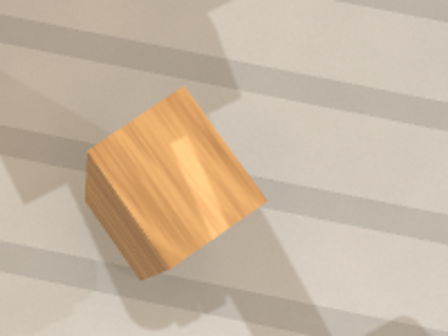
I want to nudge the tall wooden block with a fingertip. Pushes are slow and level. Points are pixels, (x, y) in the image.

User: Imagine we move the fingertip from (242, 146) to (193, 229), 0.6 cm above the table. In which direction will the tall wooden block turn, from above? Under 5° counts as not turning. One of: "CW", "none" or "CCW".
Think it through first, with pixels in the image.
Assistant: In the image, it goes mostly down.
The center of mass is at (158, 200). Projected to the push's height, it's at (147, 214).
The push's line passes right of the center of mass.
Pushing down, right of the center of mass, turns it clockwise.
Answer: CW
